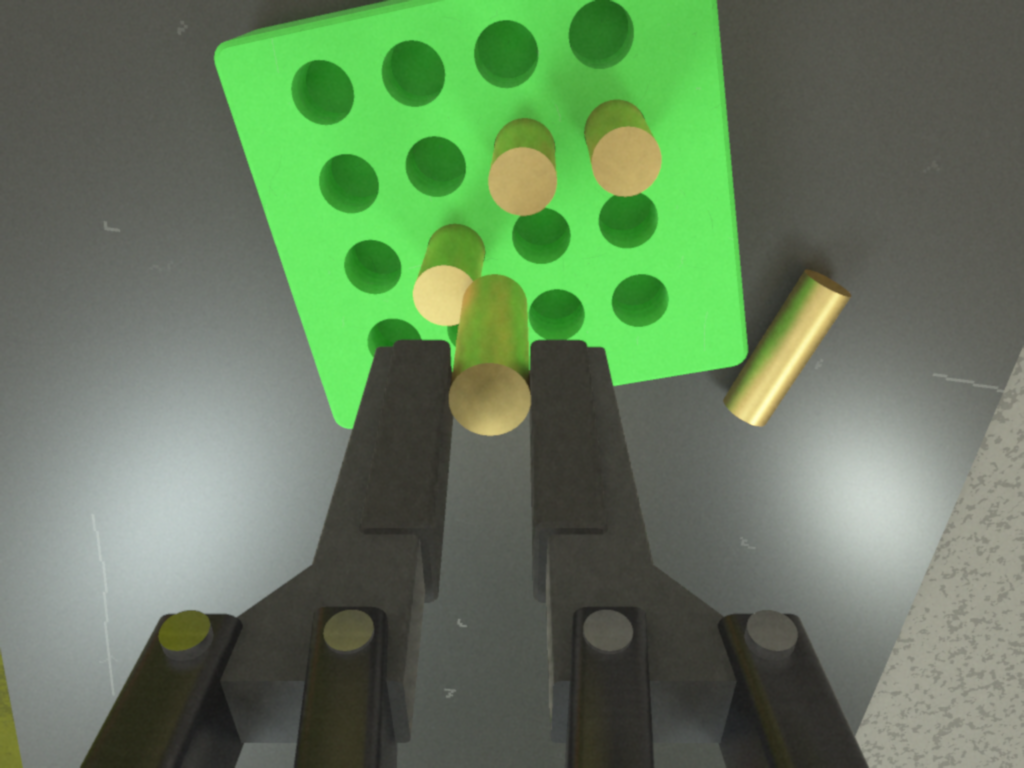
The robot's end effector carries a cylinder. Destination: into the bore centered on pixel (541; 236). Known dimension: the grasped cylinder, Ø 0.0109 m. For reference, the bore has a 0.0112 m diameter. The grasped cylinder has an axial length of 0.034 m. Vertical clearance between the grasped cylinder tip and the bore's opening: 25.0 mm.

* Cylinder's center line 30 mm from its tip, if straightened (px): [485, 388]
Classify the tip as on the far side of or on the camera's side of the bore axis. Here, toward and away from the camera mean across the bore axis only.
Far side
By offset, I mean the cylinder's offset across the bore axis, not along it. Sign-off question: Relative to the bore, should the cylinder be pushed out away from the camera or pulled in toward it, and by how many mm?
In toward the camera, 4 mm
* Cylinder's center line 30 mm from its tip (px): [490, 386]
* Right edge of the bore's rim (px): [570, 237]
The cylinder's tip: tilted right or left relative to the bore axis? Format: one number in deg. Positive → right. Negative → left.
-1.3
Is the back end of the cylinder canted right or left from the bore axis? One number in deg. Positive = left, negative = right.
-1.3
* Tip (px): [494, 304]
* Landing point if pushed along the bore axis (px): [500, 255]
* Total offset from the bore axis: 9 mm
